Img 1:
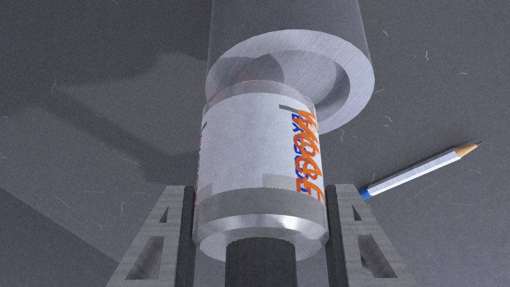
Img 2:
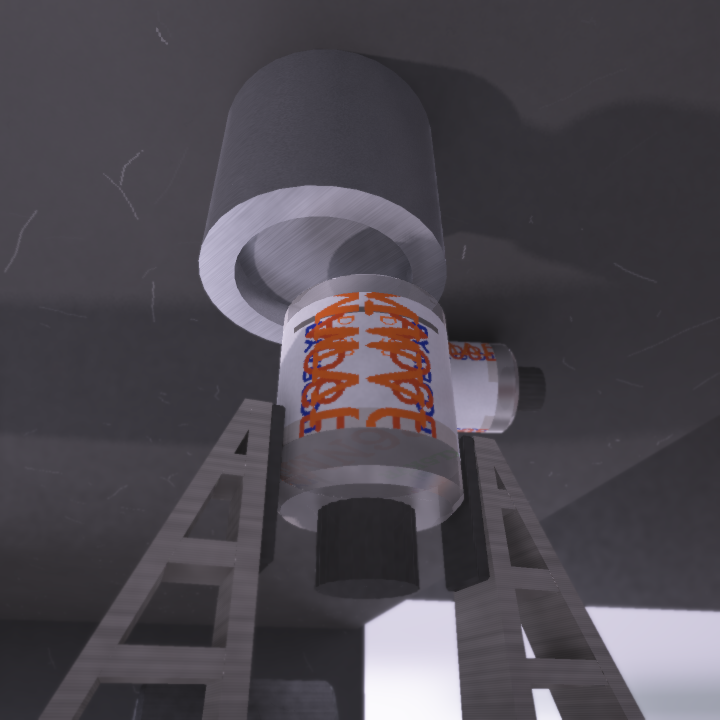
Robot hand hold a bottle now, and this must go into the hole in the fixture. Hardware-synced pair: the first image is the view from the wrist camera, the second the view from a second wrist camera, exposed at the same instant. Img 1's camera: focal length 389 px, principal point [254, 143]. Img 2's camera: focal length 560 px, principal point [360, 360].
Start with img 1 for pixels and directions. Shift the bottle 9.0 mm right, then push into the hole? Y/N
Yes. It's already straight, so go ahead.
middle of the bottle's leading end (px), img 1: [259, 112]
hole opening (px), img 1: [288, 94]
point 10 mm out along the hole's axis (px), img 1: [290, 121]
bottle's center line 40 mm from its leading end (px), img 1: [260, 247]
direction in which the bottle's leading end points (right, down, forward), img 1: [0.00, -0.84, 0.54]
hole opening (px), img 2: [324, 282]
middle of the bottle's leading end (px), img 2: [364, 320]
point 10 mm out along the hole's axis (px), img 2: [322, 321]
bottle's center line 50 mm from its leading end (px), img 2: [367, 575]
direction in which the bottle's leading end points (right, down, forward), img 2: [0.00, -0.84, 0.54]
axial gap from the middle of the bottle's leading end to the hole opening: 7.0 mm
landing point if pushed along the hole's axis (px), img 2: [364, 293]
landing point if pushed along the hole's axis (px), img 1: [258, 94]
